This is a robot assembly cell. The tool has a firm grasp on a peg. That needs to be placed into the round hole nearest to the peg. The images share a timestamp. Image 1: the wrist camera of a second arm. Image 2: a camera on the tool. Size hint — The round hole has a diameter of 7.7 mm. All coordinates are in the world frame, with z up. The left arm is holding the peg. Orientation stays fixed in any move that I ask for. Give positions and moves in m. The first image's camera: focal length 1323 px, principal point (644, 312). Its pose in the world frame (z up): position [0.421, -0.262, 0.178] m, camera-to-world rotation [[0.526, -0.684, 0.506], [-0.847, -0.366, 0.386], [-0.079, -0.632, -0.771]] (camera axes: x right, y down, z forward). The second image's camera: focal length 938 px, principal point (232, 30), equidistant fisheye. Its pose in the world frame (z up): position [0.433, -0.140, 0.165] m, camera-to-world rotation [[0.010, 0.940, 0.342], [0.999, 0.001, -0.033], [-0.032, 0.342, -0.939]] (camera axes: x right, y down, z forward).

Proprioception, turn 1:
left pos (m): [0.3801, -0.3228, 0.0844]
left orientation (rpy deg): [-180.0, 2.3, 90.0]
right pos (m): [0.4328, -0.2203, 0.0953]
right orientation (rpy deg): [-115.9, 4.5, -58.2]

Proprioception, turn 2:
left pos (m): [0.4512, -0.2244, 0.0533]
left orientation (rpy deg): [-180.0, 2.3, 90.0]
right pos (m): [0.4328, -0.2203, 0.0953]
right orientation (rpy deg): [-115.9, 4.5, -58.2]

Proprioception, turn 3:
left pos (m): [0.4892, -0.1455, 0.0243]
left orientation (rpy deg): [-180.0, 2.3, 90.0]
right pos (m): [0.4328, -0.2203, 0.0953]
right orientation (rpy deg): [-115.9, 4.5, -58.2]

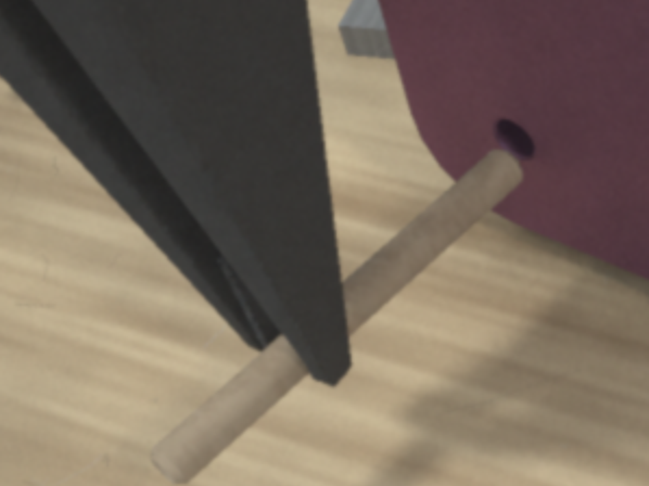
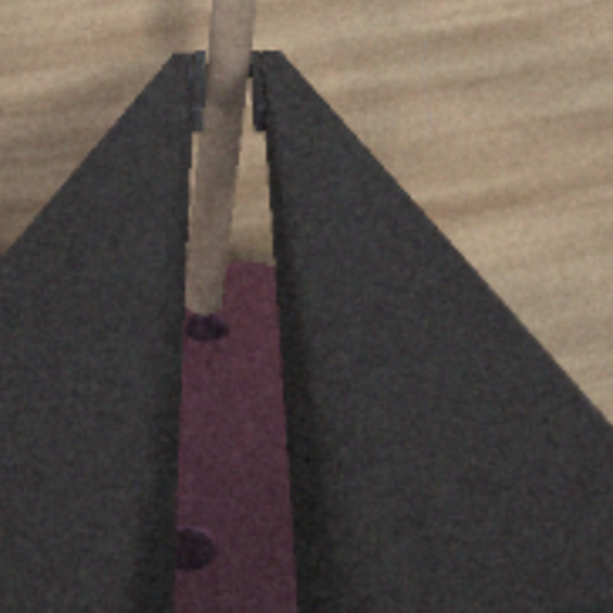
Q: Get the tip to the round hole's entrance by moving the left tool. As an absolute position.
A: [0.4919, -0.1446, 0.0267]

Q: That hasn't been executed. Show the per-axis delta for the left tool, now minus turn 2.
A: [0.0380, 0.0789, -0.0290]

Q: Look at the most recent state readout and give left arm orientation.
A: [-180.0, 2.3, 90.0]

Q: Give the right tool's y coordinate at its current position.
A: -0.2203
